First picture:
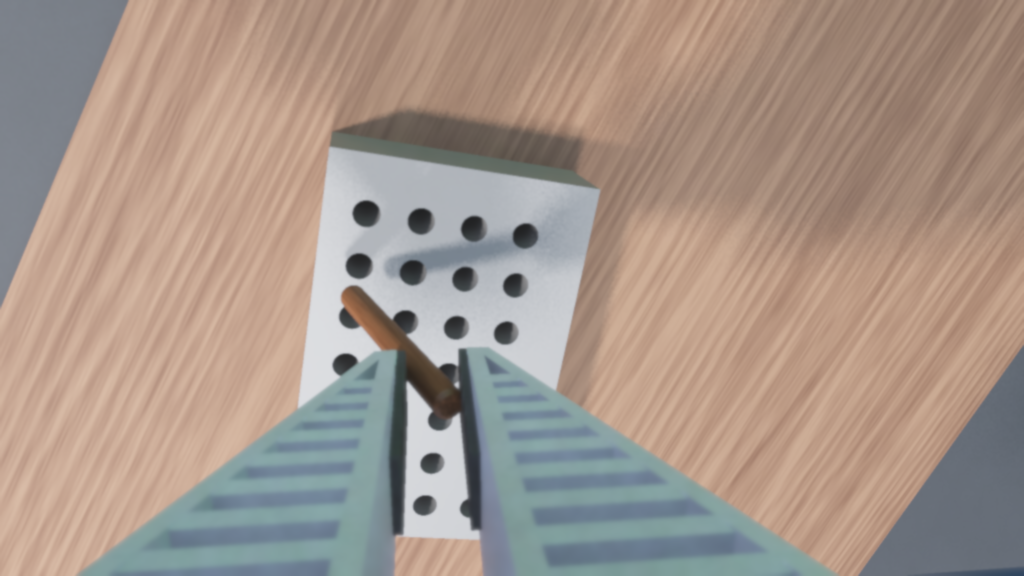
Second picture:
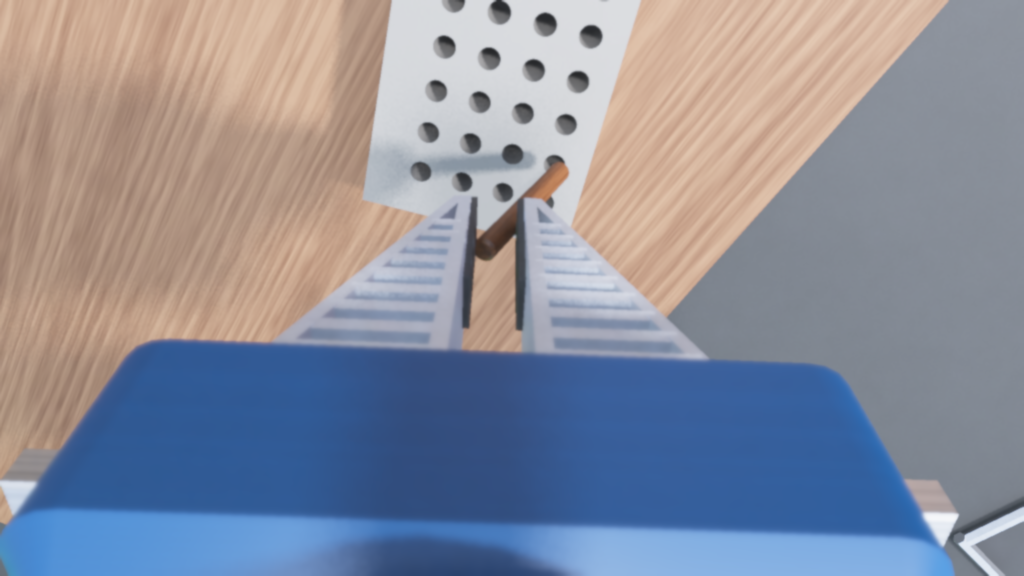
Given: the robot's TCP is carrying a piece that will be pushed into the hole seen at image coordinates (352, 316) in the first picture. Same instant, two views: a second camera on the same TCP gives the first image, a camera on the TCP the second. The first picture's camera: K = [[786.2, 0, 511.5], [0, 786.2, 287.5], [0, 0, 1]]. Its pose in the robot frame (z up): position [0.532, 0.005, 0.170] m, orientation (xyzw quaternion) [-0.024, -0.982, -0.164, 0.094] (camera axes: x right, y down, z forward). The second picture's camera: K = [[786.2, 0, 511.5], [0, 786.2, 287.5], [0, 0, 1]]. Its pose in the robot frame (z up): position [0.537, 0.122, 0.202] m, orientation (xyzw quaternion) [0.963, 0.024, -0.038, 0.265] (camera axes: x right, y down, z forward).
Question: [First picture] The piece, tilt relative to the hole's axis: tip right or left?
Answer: Left

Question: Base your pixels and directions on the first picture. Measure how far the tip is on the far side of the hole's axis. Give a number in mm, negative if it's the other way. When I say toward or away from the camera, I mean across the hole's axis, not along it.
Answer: -7.8

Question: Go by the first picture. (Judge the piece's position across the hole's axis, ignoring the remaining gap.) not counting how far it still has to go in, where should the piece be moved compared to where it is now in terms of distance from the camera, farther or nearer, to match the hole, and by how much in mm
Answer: farther, 7.8 mm

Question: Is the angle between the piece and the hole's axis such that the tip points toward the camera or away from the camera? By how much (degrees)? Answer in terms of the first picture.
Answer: 1 deg toward
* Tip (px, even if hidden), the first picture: (351, 295)
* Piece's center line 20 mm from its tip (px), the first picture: (387, 335)
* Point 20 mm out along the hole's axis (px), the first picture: (352, 356)
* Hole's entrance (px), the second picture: (565, 124)
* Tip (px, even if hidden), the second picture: (560, 170)
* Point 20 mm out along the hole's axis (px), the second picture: (563, 155)
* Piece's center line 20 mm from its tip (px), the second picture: (531, 201)
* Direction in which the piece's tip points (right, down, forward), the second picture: [0.36, -0.44, 0.82]
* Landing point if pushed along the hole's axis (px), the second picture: (561, 155)
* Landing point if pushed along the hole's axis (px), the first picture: (351, 279)

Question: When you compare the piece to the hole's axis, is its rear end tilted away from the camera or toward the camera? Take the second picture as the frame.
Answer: Toward
